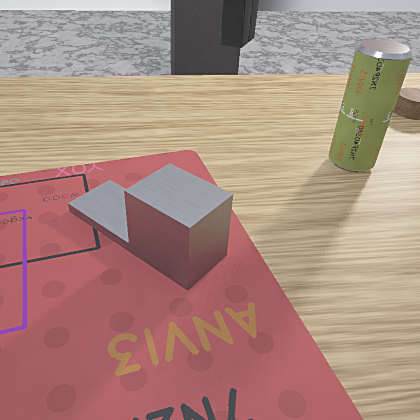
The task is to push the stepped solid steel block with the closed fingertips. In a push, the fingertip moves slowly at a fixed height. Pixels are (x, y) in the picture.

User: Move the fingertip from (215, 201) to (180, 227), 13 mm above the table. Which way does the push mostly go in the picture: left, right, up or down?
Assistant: left

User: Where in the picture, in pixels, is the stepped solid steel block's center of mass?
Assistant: (167, 222)

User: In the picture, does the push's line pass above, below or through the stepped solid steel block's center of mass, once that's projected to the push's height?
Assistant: Through it

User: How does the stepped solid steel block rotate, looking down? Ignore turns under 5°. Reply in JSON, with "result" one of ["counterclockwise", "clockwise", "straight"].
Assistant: {"result": "straight"}
